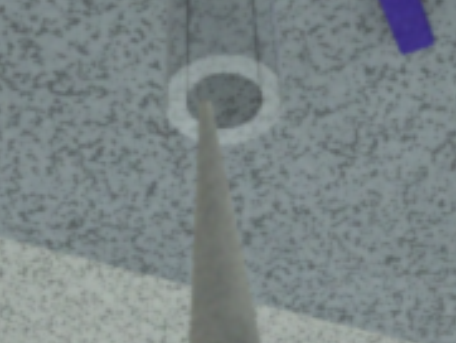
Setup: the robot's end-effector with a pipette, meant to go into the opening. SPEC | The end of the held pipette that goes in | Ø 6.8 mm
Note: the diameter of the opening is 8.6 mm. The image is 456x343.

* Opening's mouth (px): [224, 101]
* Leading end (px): [205, 103]
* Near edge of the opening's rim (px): [224, 72]
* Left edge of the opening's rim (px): [186, 102]
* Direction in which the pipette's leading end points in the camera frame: [-0.12, -0.66, 0.74]
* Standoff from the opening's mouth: 0.28 cm
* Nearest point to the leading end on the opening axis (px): [225, 118]
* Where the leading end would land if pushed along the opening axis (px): [205, 86]
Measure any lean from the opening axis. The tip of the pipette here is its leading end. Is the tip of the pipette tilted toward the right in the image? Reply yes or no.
no
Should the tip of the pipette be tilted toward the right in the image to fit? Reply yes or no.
yes
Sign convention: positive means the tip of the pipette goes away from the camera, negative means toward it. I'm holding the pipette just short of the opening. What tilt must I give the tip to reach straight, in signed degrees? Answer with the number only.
4
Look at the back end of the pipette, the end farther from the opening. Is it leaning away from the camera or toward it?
Away
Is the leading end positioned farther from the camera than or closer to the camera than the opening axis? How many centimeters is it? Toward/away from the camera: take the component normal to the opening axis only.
Closer, 0.24 cm
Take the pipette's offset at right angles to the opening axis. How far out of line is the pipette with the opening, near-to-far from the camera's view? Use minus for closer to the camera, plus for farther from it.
-2.4 mm
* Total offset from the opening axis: 0.32 cm
